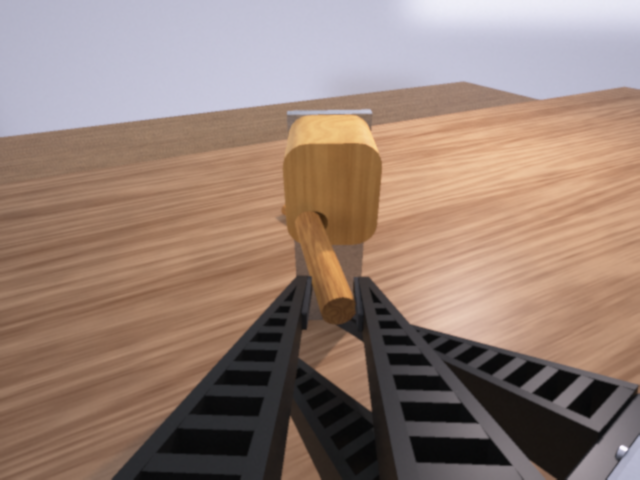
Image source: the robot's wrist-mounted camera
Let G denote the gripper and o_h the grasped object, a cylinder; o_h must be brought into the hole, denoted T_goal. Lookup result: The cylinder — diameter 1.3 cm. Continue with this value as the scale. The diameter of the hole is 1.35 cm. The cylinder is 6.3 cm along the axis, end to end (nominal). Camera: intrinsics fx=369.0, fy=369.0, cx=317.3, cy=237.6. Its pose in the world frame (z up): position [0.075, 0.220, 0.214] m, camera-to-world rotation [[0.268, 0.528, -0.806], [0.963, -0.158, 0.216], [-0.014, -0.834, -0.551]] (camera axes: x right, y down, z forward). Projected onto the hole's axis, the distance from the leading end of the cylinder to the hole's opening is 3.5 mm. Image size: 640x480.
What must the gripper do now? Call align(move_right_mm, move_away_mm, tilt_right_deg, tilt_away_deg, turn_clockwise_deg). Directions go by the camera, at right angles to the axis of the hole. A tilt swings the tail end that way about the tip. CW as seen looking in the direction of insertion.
align(3.5, 2.1, -11, 1, 0)
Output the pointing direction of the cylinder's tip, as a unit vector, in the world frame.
[-1.00, 0.07, -0.01]
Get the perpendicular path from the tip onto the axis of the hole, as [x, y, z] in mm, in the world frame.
[0.9, 3.3, -2.3]
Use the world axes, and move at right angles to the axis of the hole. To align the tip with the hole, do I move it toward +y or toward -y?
+y
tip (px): (307, 222)
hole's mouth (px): (314, 223)
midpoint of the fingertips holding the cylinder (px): (332, 283)
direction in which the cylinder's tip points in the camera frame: [-0.20, -0.53, 0.82]
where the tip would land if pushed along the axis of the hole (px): (308, 219)
